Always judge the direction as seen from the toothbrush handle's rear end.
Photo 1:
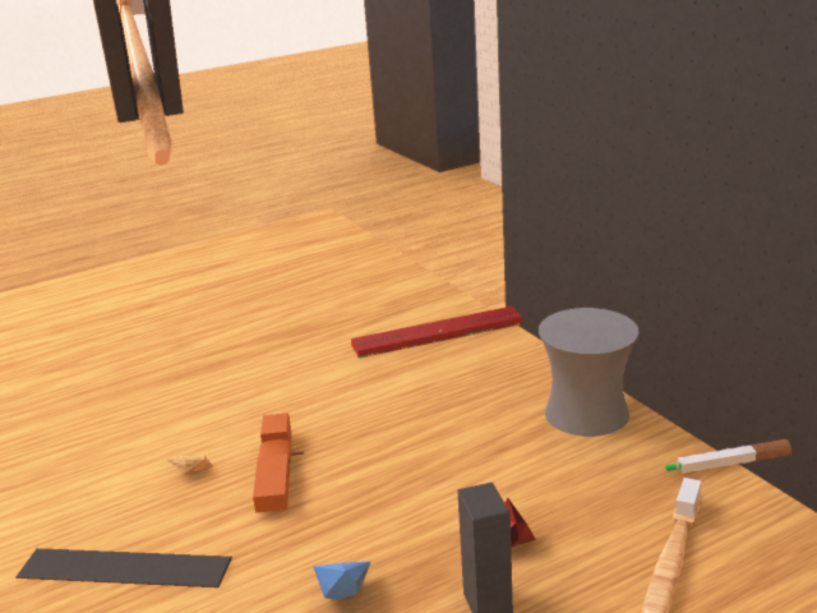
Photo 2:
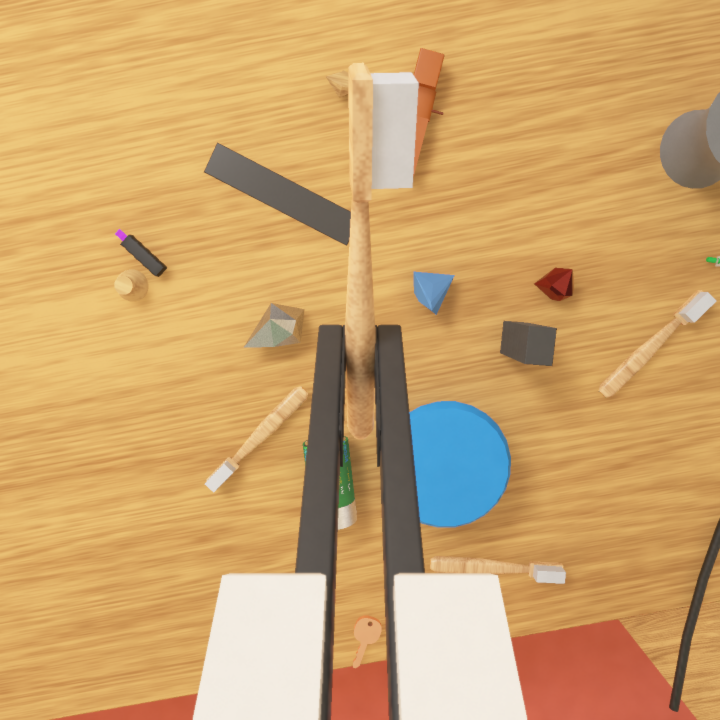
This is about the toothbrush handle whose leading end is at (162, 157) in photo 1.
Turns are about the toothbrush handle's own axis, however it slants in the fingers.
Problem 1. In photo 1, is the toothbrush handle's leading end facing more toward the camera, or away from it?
toward
